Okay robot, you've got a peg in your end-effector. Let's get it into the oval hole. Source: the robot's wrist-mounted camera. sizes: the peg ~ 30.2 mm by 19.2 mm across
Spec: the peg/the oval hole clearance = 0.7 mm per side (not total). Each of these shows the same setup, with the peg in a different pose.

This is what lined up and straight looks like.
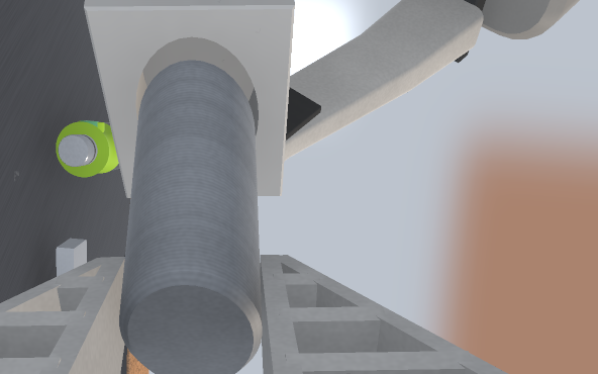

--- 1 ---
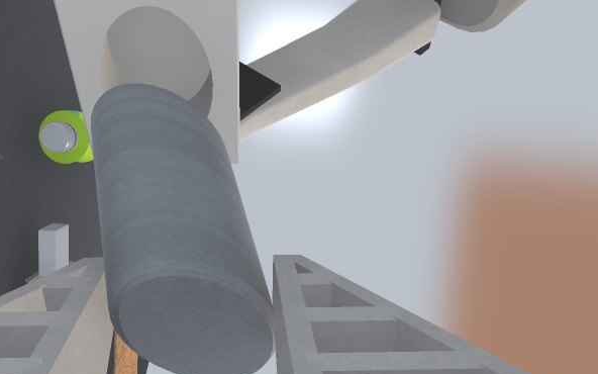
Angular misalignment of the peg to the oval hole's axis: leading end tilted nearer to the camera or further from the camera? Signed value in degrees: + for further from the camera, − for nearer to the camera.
7
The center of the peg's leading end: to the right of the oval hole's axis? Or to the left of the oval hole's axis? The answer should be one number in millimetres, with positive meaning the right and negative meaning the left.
2.0
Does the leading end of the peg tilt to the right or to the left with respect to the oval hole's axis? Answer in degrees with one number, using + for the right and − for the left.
-10
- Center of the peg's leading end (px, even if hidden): (163, 148)

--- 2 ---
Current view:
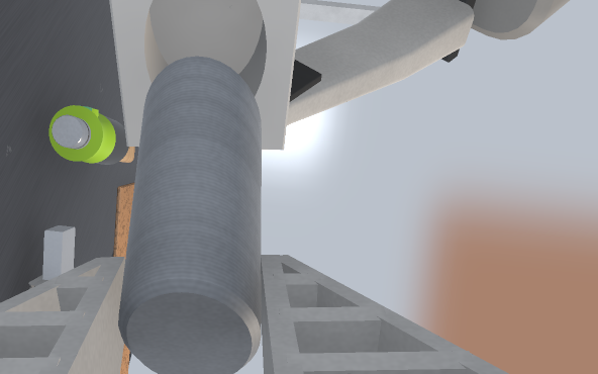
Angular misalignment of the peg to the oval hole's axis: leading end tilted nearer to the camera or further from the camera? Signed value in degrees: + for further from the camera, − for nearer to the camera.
-7
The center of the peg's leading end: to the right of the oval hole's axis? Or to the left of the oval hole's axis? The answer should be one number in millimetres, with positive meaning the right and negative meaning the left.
-0.1
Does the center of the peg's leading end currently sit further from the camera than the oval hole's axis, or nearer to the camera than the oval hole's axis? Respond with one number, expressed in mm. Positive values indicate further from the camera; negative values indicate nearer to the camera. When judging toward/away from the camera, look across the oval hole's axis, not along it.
5.5
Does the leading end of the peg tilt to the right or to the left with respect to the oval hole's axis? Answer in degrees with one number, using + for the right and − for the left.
1
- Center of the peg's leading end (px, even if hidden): (203, 125)

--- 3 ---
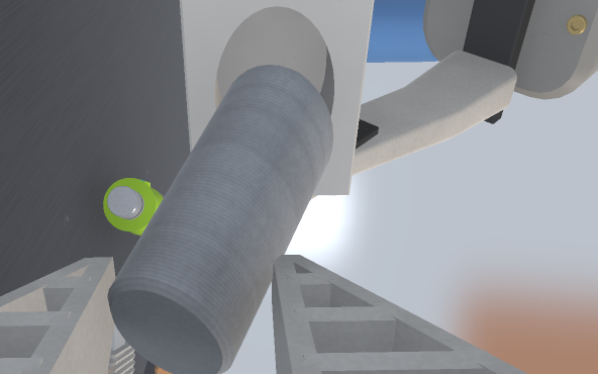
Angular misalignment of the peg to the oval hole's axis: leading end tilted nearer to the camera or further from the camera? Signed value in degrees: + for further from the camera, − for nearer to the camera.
-15
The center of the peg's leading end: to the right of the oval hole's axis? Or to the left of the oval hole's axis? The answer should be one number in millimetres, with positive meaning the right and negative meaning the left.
0.0
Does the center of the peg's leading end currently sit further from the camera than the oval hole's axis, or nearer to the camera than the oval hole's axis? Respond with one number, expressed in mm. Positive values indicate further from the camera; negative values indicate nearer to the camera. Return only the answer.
0.1
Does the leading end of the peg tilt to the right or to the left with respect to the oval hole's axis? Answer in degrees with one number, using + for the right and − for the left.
26
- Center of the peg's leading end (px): (277, 130)

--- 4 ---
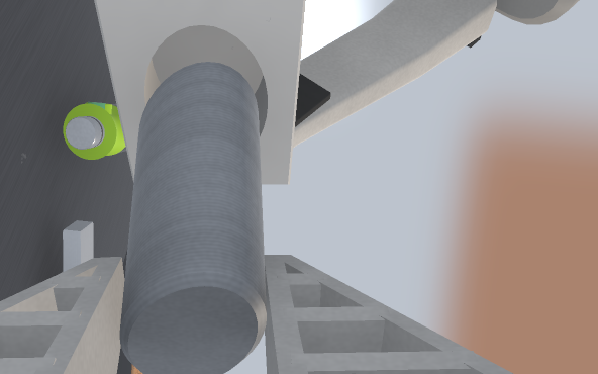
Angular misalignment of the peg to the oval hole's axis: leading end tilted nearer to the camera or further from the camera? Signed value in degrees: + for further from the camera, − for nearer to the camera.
2
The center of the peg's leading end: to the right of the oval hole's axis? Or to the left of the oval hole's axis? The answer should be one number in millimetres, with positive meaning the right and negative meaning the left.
-1.3
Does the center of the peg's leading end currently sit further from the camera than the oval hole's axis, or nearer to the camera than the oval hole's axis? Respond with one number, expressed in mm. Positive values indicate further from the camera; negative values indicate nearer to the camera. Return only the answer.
1.6
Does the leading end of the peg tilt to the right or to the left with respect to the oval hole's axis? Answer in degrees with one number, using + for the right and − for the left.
-1
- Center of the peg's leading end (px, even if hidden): (197, 130)

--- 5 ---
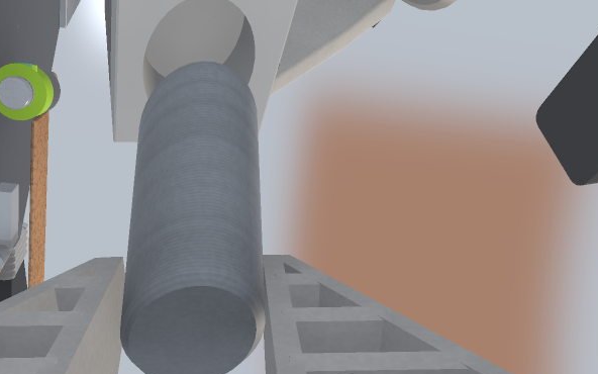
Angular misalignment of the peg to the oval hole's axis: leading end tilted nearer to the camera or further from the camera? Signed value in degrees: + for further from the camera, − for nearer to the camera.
5
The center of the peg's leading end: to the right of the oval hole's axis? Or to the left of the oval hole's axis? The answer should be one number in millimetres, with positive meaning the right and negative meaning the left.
-1.8
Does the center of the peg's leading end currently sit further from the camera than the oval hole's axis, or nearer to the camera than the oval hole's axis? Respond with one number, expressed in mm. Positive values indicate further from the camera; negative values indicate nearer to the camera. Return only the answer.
-4.2
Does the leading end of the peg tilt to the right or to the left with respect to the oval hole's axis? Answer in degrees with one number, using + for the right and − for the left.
7
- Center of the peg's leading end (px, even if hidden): (197, 130)
